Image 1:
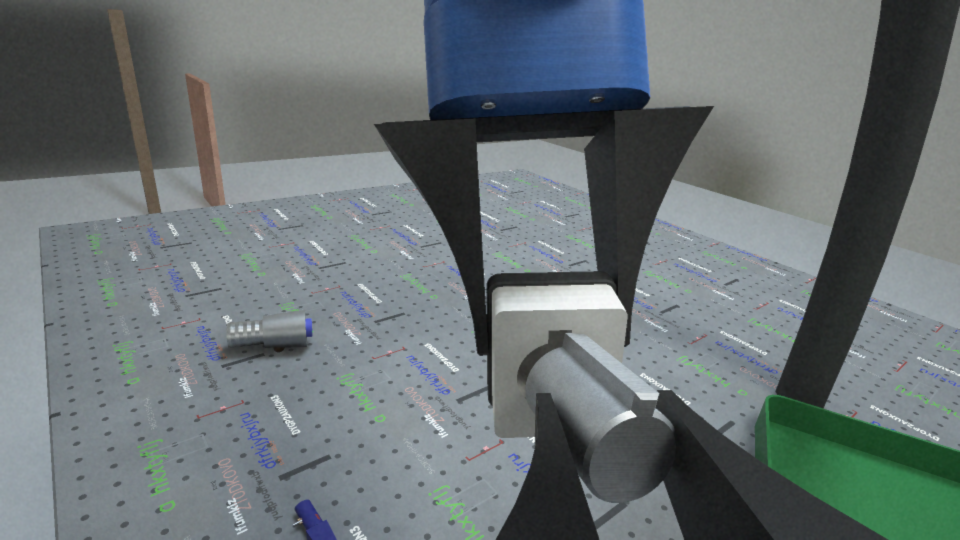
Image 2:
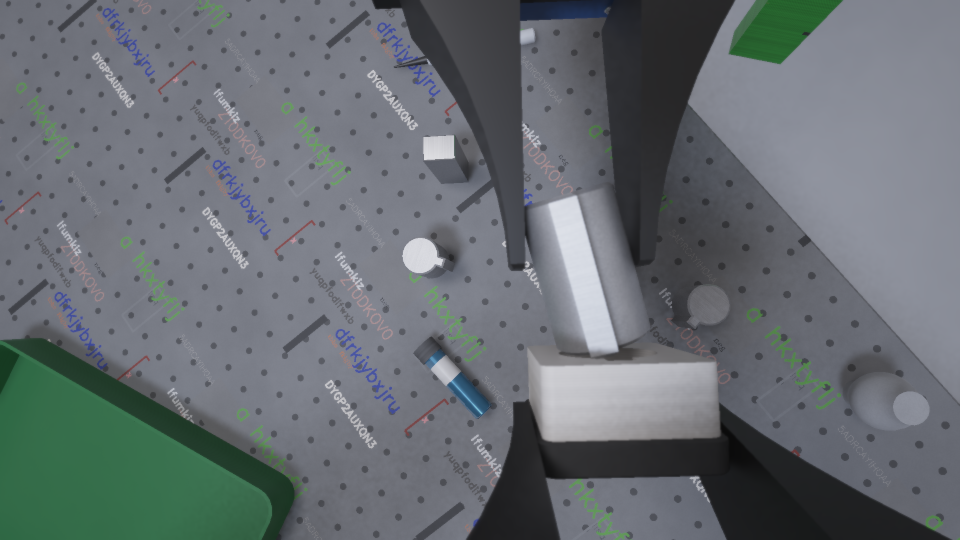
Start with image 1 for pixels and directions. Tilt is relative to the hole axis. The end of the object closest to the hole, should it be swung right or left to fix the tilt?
It should be swung right.
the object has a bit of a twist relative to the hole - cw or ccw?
cw
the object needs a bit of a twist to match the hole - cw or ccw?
ccw
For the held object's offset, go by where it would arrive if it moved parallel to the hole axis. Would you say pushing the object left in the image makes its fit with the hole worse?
No
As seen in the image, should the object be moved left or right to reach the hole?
Left
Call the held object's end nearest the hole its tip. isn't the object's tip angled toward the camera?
no
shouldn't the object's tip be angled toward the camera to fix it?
yes
